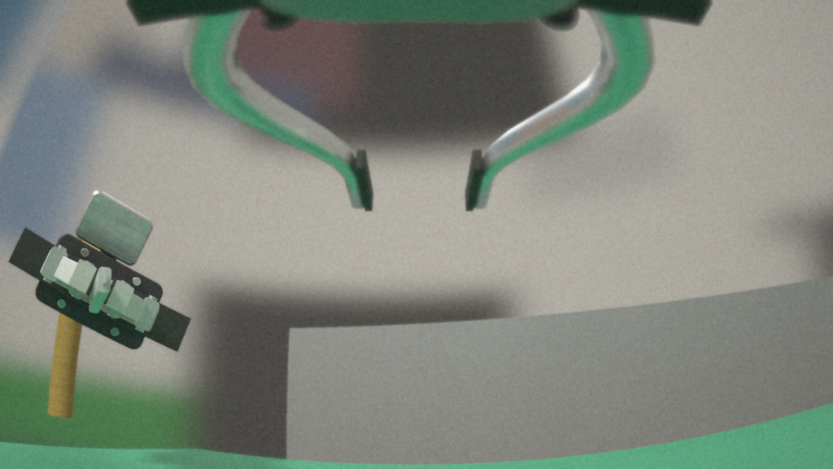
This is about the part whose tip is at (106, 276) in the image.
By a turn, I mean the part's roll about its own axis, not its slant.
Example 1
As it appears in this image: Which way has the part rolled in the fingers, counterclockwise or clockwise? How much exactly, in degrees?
Counterclockwise, 21°

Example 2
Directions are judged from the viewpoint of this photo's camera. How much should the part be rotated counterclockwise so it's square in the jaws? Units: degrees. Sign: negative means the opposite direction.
-21

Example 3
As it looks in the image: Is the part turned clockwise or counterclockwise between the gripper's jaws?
Counterclockwise

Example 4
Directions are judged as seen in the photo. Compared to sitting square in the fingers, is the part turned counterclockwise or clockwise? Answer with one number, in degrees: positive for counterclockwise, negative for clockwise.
21
